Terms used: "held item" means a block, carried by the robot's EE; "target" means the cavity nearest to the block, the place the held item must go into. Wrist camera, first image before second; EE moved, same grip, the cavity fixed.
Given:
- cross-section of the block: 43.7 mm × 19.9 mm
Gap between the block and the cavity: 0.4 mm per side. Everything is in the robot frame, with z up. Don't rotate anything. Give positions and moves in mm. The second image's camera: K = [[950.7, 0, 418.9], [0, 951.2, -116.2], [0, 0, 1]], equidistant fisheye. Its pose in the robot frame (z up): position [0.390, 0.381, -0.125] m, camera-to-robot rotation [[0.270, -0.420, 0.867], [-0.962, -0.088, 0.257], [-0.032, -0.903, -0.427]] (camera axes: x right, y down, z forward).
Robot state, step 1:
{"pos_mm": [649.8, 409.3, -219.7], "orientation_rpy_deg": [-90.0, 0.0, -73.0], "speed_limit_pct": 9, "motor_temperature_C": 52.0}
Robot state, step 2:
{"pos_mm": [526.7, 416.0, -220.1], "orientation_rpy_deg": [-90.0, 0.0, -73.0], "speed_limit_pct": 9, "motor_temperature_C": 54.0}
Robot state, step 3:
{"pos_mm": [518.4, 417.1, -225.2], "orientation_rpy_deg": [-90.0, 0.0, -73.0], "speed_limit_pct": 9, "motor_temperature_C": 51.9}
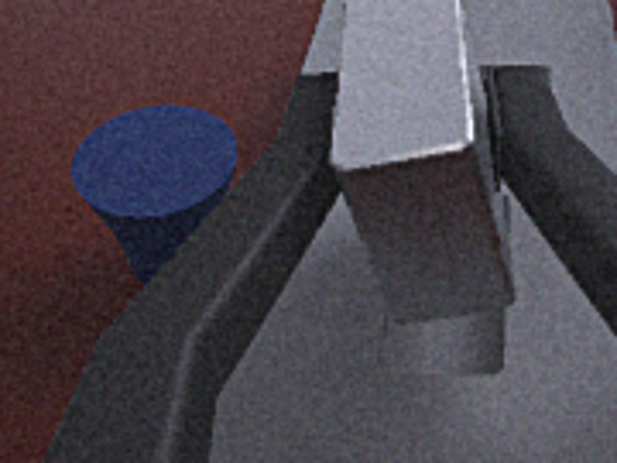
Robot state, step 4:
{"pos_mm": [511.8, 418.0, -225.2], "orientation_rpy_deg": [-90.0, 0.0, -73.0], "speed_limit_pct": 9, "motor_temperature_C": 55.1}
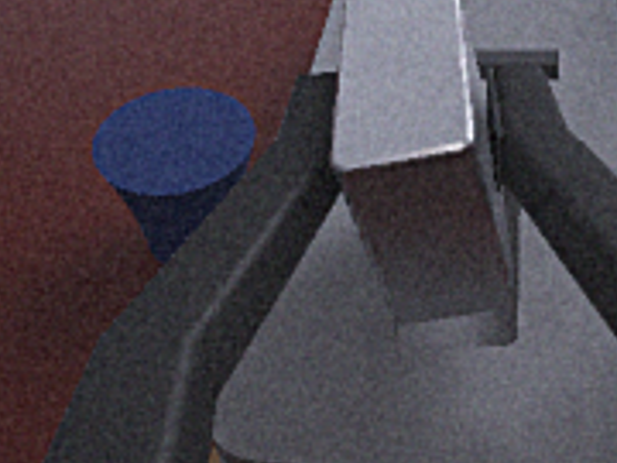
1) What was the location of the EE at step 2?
[526.7, 416.0, -220.1]
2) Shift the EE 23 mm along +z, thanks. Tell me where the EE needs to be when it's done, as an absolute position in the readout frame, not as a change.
[511.8, 418.0, -202.2]
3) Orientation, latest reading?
[-90.0, 0.0, -73.0]
